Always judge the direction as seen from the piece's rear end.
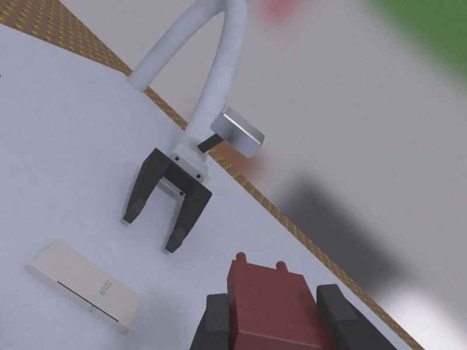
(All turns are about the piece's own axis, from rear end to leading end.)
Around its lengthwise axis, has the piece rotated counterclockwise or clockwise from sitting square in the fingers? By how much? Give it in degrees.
clockwise, 19°
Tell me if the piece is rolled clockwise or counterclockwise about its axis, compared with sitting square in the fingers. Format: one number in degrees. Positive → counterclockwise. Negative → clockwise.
-19
